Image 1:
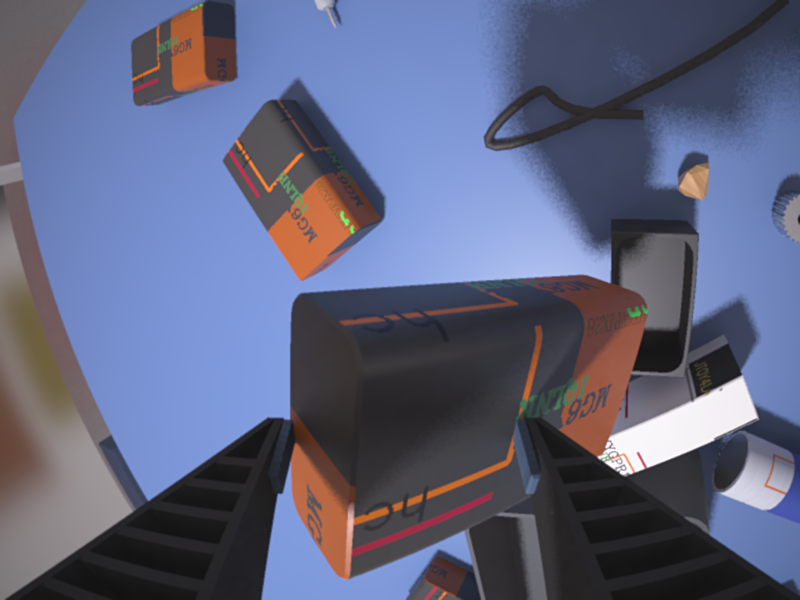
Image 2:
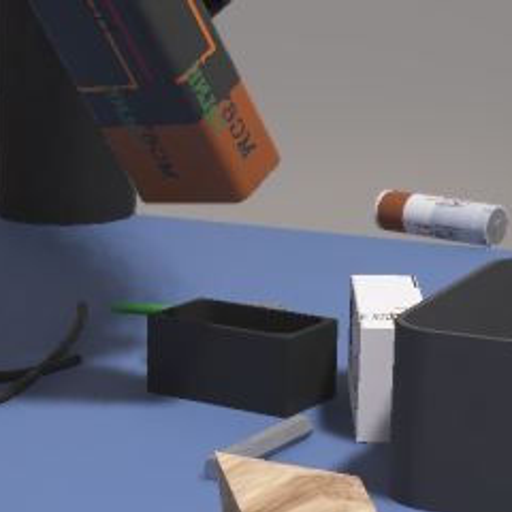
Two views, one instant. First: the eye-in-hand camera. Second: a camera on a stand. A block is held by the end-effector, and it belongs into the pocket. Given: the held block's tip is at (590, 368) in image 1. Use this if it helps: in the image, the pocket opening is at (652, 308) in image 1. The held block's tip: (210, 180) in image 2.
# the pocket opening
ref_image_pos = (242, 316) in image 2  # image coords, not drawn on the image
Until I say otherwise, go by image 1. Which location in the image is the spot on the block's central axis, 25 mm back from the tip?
(537, 386)

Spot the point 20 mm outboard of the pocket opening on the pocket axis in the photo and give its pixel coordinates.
(655, 328)

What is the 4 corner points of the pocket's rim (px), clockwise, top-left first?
(615, 236), (694, 238), (681, 373), (609, 369)

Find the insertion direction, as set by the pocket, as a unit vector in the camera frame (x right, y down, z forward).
[0.43, -0.34, 0.84]

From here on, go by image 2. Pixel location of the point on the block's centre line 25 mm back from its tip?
(178, 120)

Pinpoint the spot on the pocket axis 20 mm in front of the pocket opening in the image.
(243, 261)

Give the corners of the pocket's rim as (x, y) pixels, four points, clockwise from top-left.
(154, 313), (202, 298), (331, 318), (286, 335)

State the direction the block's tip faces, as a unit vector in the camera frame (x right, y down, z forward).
[0.44, 0.71, 0.56]

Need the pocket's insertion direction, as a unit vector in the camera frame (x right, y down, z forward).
[-0.01, 0.94, 0.34]

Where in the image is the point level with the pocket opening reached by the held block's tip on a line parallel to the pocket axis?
(209, 328)

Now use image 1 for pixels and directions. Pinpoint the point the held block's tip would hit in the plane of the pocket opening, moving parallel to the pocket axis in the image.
(598, 306)

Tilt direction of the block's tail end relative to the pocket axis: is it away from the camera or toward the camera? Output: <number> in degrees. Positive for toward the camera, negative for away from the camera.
+16

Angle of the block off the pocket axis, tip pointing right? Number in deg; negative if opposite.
+28

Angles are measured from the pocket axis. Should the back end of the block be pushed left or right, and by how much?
Right, 28°

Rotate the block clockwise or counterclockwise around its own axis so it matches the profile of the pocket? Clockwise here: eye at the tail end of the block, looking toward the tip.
Counterclockwise

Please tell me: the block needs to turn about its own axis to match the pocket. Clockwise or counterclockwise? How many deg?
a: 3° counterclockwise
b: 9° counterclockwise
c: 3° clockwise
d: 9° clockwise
b

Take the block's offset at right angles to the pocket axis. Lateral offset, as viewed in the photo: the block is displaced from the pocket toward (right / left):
Left

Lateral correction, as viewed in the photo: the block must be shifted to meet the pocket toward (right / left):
Right

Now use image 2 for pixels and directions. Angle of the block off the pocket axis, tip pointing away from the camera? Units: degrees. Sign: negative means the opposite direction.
+19

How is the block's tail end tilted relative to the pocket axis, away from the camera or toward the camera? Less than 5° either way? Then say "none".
Toward
